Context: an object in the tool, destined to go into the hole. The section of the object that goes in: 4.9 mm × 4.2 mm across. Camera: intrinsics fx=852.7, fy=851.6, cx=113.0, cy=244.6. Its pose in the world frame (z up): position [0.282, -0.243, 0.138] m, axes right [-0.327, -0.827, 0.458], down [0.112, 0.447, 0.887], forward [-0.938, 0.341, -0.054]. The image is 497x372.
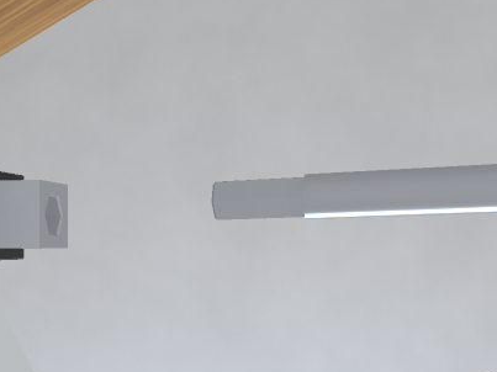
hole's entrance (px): [54, 215]
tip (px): [216, 200]
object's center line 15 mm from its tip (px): [354, 194]
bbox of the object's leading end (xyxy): [210, 181, 221, 219]
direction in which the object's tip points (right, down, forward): [-0.93, 0.02, 0.37]
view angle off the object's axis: 75°
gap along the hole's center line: 21.1 mm
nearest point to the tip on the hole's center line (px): [222, 213]
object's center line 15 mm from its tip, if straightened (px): [354, 198]
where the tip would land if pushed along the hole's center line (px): [43, 203]

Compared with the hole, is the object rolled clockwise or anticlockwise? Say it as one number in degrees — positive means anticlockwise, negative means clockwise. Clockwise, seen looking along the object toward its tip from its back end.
5

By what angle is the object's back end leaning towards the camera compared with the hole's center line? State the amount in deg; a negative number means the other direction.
3

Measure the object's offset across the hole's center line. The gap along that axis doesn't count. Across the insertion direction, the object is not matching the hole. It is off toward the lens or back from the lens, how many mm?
Toward the lens, 3.2 mm.

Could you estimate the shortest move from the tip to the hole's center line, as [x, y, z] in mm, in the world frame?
[-3.1, 0.7, 1.5]

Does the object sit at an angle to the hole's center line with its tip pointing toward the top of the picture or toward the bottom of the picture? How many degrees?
down, 1°

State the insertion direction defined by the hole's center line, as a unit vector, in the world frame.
[0.00, 0.89, -0.45]

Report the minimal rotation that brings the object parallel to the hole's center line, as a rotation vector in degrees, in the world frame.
[-2, -1, -2]
